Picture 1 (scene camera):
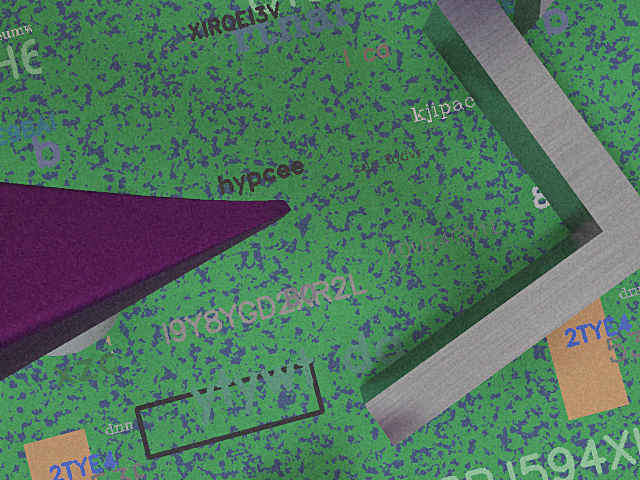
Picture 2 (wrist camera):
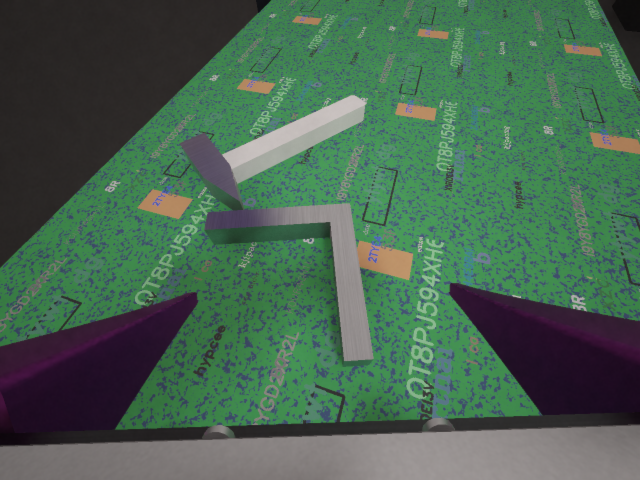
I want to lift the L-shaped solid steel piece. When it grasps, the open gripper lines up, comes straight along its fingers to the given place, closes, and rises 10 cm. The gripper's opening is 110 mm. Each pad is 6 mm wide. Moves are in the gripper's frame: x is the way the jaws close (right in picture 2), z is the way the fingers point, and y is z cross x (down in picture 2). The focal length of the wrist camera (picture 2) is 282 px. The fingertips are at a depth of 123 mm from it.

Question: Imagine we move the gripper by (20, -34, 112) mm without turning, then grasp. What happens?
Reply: The fingers miss it, and close on air.

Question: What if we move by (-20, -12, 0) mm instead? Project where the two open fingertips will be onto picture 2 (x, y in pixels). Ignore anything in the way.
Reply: (146, 273) and (403, 263)

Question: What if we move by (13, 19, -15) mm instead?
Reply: (221, 354) and (496, 345)

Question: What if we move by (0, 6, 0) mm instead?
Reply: (199, 309) and (448, 301)

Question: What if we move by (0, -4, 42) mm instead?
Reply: (226, 260) and (417, 253)
